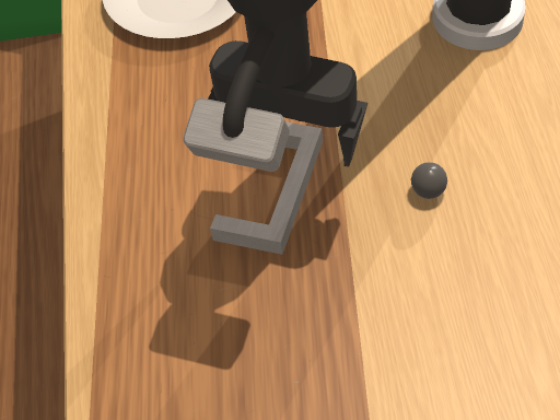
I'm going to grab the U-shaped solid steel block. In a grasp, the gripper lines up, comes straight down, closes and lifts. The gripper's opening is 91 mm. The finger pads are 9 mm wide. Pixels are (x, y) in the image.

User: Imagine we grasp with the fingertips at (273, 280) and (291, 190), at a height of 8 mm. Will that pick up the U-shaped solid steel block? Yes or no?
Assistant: No
